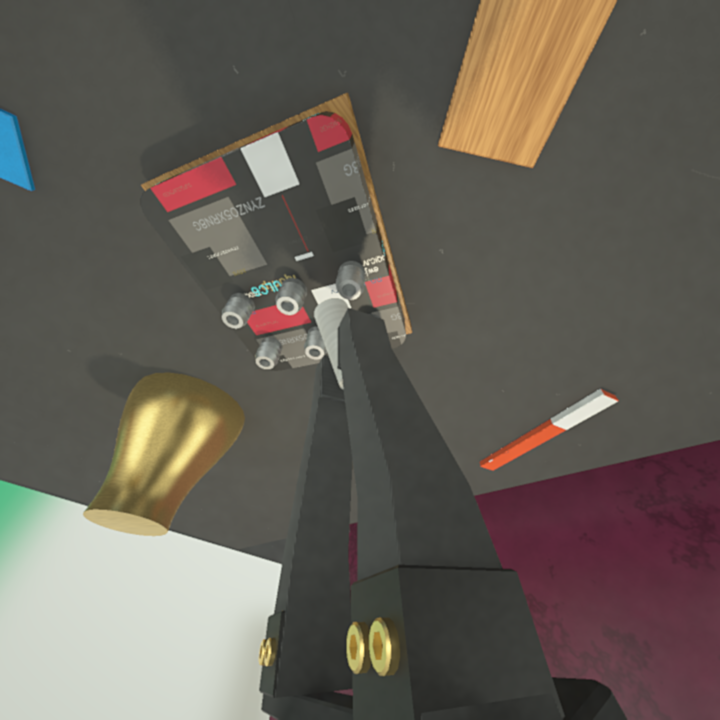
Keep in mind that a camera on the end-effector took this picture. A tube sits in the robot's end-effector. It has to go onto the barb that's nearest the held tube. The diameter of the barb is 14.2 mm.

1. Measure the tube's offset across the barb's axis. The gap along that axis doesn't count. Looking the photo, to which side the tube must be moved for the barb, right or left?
Right
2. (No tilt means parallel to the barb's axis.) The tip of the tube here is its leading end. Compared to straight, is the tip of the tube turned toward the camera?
Yes
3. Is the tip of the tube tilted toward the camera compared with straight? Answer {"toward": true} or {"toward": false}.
{"toward": true}
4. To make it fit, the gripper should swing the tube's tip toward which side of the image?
Right
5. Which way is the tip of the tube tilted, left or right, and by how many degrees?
Left, 25 degrees
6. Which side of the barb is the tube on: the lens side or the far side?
the far side
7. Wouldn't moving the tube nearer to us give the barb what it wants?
Yes
